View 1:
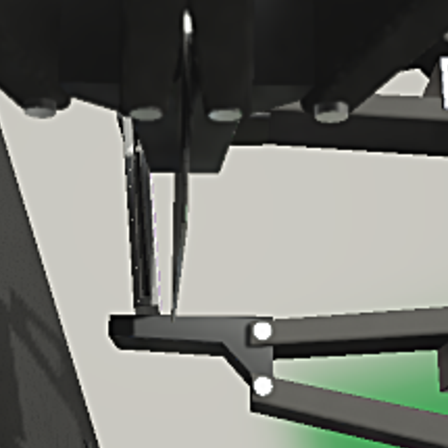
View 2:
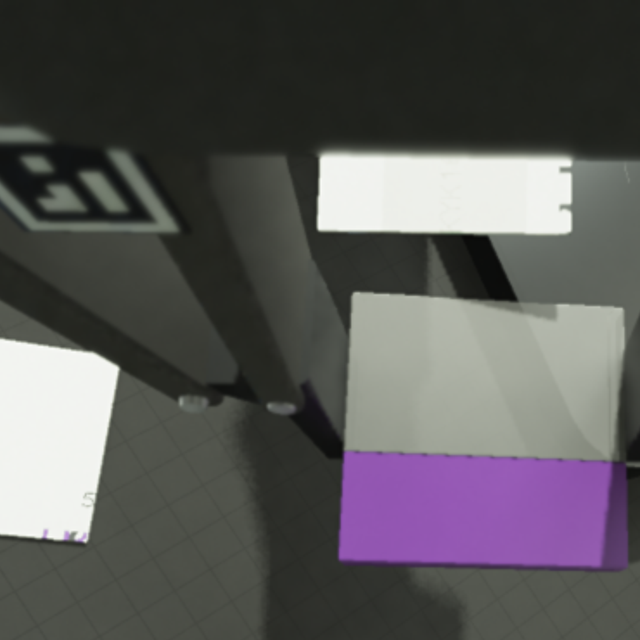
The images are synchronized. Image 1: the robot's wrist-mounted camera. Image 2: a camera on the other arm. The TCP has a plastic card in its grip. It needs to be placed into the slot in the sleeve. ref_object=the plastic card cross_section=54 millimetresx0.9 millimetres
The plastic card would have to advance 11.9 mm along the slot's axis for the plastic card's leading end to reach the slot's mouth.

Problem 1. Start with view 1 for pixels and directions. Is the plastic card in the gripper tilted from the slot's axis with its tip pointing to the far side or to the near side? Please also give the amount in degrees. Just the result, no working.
Far side, 1°
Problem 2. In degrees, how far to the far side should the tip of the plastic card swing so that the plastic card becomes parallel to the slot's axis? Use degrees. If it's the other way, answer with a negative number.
-1
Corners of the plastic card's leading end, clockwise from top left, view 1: x=174, y=132, x=178, y=132, x=174, y=317, x=171, y=317
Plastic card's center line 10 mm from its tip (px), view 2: x=445, y=189
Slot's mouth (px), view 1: x=139, y=201
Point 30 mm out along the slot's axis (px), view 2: x=490, y=184
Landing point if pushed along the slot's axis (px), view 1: x=175, y=235
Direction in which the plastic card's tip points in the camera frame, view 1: [-0.02, 0.31, 0.95]
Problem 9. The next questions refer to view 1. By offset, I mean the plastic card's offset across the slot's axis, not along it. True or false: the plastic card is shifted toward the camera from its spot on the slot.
True
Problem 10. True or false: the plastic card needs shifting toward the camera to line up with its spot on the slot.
False
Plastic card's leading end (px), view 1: x=174, y=222
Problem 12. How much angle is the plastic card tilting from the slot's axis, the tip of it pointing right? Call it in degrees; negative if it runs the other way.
-2
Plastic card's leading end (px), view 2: x=444, y=232
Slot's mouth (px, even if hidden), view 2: x=488, y=306
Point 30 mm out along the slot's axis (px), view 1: x=133, y=162
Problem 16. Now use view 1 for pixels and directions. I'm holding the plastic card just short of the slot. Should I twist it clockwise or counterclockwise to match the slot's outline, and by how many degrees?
Counterclockwise, 5 degrees.
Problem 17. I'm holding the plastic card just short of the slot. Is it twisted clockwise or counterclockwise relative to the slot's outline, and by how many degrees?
Clockwise, 5 degrees.
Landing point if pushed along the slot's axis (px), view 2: x=443, y=284
